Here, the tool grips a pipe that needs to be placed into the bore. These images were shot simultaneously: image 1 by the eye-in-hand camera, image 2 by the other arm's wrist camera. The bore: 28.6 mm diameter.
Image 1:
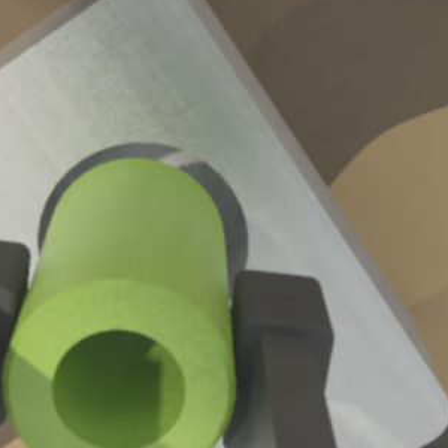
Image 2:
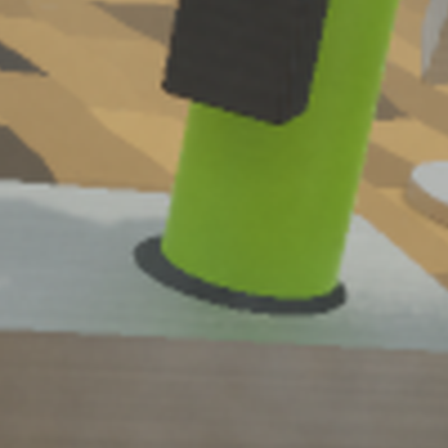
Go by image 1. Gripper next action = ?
It's lined up and straight, so slide it straight in.
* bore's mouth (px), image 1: [143, 245]
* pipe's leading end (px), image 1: [136, 243]
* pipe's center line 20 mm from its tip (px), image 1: [130, 296]
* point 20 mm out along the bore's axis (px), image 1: [138, 298]
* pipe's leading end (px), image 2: [249, 262]
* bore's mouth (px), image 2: [240, 272]
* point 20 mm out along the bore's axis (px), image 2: [270, 127]
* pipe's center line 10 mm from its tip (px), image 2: [264, 190]
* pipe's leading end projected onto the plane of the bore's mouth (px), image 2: [247, 272]
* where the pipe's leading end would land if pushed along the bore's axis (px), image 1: [137, 240]
